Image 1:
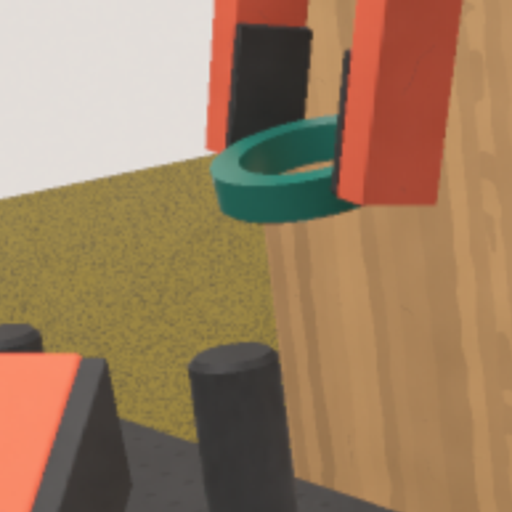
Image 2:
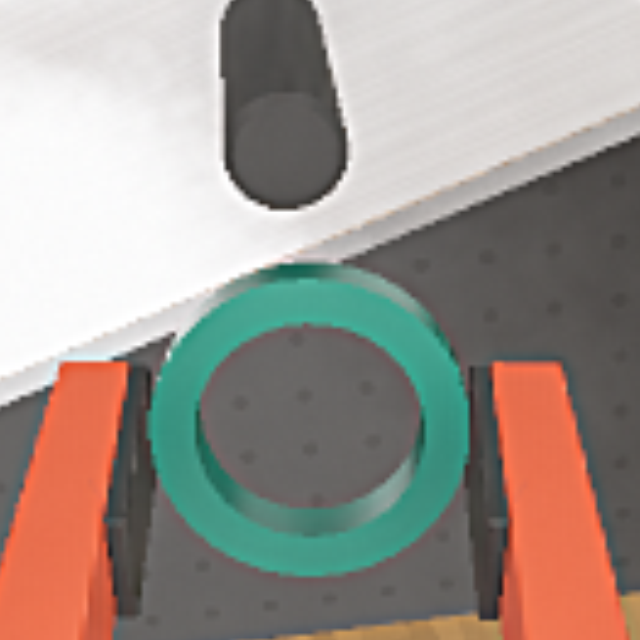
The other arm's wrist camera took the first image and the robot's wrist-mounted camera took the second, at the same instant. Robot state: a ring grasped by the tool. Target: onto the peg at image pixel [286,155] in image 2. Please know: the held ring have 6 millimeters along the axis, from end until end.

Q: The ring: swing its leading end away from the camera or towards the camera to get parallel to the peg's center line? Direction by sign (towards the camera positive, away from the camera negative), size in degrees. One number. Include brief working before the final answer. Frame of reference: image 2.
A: If it were straight, the ring would be seen about 31° from end-on
It's seen about 22° from end-on
Its rear end leans 31 - 22 = 9° towards the camera, so its leading end points away from the camera
Answer: 9
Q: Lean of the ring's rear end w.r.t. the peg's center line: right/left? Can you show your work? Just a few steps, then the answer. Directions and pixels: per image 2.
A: Leading end at (310, 408)
10 mm back along its center line: (309, 447)
If it were straight, that would be at (317, 462)
The difference has a component of 6.2 px left
At about 10.45 px/mm, that's 6.2 / 10.45 = 0.6 mm
Its rear end leans asin(0.6 / 10) = 3° that way, so its leading end points right
Answer: left
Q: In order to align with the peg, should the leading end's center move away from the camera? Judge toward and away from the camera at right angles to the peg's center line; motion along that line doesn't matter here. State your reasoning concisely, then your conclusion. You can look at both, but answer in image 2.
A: Image 2: leading end at (310, 408), peg at (286, 155)
Image 1: leading end at (318, 185), peg at (232, 353)
Let g be the gap along the axis, d the offset away from image 2's camera, and s the offset to the right in image 2
s ≈ -0.7 mm
In image 2 it looks 25.7 mm out along the axis: 0.36 g + 0.93 d + 0.01 s = 25.7
In image 1 it looks 24.2 mm out along the axis: 0.97 g + 0.13 d + 0.22 s = 24.2
Solving: g = 22.6 mm, d = 18.9 mm
Answer: no
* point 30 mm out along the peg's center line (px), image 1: (207, 160)
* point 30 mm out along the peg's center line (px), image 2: (301, 274)
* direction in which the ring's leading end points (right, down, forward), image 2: [0.01, -0.31, 0.95]
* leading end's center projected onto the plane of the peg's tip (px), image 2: (298, 308)
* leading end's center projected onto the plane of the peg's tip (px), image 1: (334, 324)
